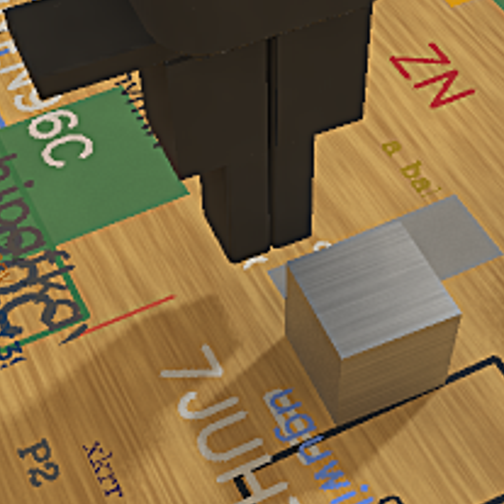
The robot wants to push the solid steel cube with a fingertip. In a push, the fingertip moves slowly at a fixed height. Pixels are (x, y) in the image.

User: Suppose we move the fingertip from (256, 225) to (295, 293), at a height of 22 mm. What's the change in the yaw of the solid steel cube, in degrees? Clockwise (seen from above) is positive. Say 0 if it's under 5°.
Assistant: -14
